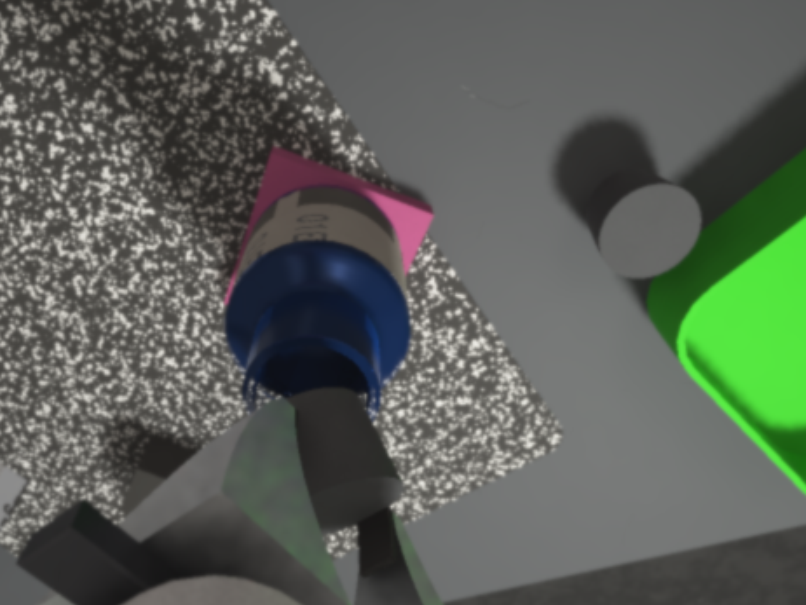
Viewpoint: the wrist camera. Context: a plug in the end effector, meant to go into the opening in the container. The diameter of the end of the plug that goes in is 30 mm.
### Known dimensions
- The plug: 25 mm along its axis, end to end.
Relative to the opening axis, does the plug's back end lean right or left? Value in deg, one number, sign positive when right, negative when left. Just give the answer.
22
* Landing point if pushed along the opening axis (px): (310, 393)
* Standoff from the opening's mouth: 11.1 mm
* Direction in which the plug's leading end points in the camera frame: [-0.31, -0.84, 0.44]
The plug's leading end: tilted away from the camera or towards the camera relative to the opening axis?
Towards
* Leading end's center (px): (307, 418)
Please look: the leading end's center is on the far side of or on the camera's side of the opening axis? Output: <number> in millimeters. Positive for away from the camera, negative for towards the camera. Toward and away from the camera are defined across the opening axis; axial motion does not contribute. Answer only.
-1.0
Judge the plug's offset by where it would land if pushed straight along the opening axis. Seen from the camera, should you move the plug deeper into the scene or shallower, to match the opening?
Deeper
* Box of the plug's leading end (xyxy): [253, 387, 360, 447]
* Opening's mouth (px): (311, 397)
